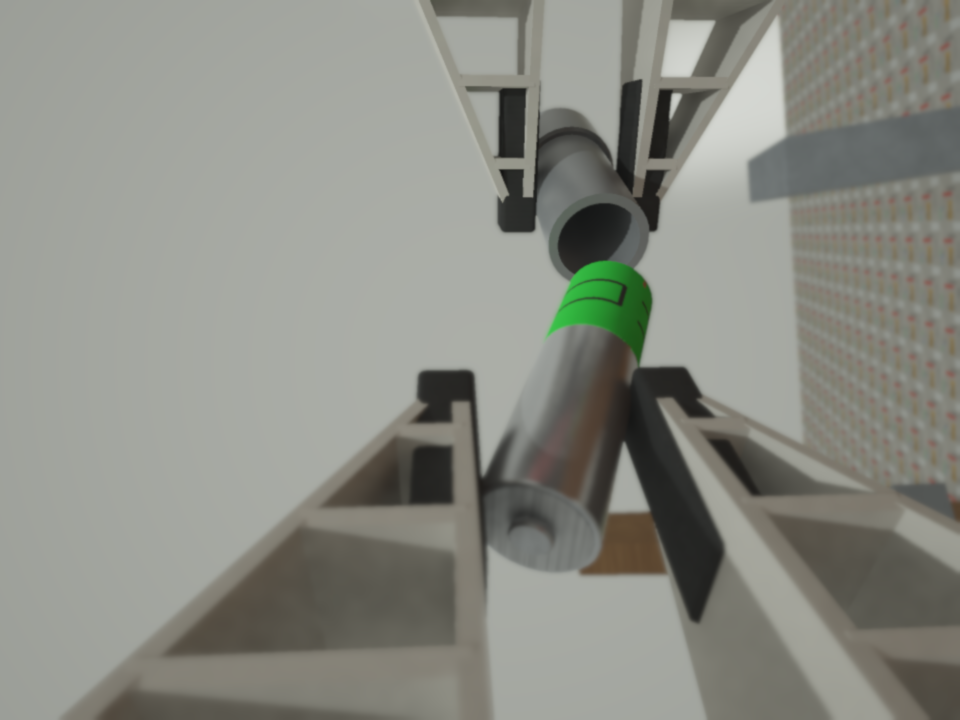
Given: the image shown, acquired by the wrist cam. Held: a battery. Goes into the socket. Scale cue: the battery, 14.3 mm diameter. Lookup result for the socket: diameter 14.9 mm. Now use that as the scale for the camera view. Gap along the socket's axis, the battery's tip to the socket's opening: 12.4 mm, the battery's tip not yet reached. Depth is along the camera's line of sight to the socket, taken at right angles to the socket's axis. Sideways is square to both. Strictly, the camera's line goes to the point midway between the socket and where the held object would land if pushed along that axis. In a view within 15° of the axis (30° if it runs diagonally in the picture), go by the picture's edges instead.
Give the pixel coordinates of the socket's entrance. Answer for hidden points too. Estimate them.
(598, 242)

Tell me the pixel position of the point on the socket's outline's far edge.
(612, 274)

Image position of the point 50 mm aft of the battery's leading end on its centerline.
(533, 531)

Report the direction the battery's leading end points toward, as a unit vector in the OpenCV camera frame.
[0.32, -0.57, 0.76]

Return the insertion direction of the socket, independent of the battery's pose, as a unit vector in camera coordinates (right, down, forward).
[-0.05, -0.59, 0.81]

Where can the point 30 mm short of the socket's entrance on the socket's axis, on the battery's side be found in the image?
(642, 335)

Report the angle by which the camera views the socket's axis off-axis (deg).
29°

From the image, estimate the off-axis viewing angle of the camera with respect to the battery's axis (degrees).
31°

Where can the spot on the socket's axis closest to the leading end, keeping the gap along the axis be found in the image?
(614, 275)

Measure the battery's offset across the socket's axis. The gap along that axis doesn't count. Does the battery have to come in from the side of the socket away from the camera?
Yes
